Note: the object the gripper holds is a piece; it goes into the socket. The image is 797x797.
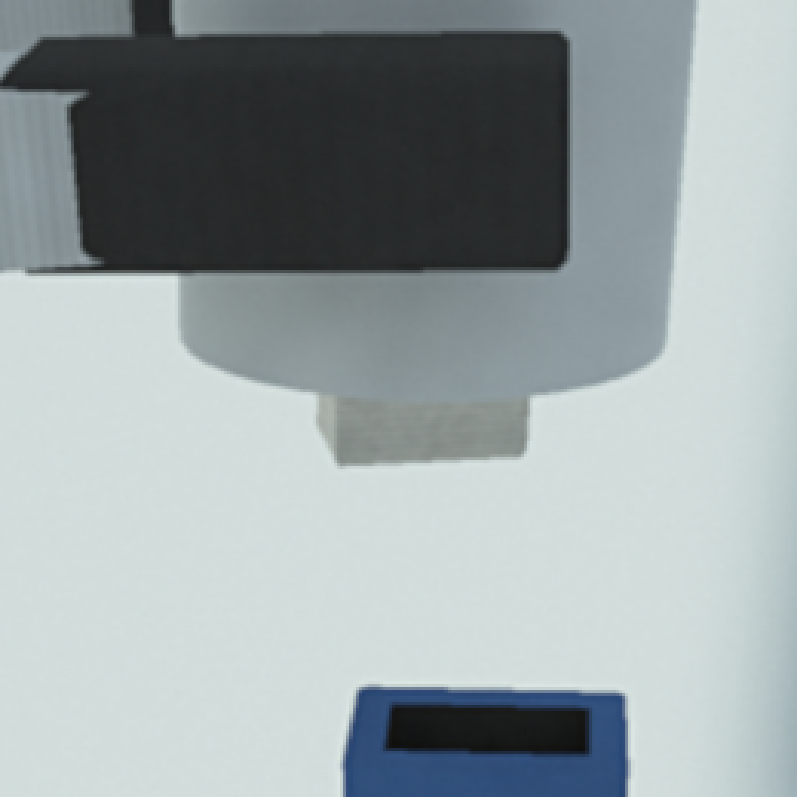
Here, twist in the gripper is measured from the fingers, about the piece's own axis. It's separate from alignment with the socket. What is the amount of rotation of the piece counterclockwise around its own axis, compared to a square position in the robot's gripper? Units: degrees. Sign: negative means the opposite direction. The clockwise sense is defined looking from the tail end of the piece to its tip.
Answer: 17
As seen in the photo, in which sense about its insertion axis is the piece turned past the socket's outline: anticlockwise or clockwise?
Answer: anticlockwise
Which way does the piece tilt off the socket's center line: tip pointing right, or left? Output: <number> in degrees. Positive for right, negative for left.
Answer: -2
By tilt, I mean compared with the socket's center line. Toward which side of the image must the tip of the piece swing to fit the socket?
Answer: Right
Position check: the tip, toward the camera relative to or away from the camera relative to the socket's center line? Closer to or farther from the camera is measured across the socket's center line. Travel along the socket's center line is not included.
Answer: away
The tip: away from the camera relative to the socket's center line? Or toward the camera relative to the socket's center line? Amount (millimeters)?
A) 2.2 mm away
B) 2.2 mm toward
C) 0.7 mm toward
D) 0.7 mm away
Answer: A
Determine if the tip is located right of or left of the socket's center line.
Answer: left
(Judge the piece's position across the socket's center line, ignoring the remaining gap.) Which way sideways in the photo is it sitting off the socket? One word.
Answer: left
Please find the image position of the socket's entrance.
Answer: [488, 728]
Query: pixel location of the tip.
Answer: [420, 446]
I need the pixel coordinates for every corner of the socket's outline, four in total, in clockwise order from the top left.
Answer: [391, 702], [589, 707], [590, 756], [383, 751]
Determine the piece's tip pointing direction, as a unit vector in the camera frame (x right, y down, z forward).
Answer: [-0.04, 0.88, 0.47]
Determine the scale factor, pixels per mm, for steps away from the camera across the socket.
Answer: 8.3
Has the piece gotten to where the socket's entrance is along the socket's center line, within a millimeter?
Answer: no
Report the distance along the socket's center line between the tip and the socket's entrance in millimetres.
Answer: 16.0 mm
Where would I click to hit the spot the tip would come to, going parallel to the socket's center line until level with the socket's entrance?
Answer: [422, 711]
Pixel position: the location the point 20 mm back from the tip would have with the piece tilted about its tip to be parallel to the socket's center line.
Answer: [418, 65]
